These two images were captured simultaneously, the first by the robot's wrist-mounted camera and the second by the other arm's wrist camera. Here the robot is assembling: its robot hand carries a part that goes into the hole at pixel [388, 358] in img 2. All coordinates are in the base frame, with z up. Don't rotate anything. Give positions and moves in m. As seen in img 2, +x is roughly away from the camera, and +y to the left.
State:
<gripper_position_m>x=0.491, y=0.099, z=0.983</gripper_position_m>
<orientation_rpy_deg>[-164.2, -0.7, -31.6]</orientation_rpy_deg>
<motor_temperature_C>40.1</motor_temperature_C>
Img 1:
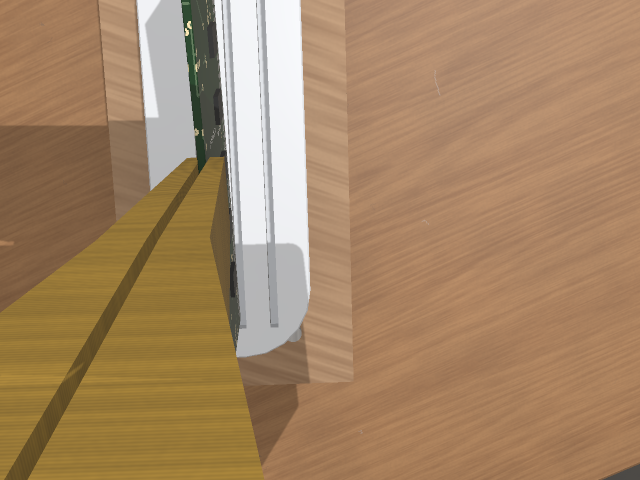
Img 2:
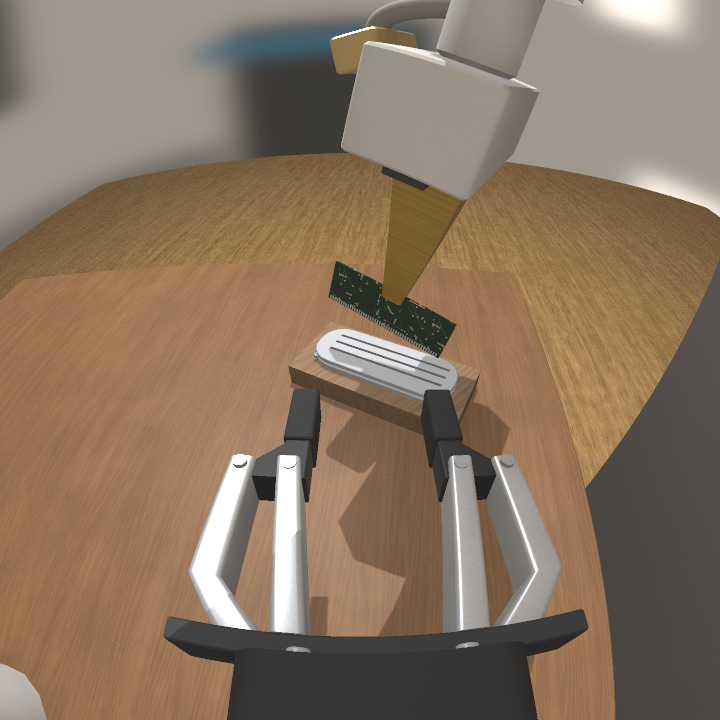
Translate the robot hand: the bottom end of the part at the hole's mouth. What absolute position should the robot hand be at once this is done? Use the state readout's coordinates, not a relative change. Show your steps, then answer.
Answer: Now at x=0.491, y=0.099, z=0.983
Move by x=-0.003, y=-0.005, z=-0.030
x: 0.491 - 0.003 = 0.488
y: 0.099 - 0.005 = 0.094
z: 0.983 - 0.030 = 0.953
Final answer: x=0.488, y=0.094, z=0.953
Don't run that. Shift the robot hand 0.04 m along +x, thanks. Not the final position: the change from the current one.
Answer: x=0.040, y=0.000, z=0.000
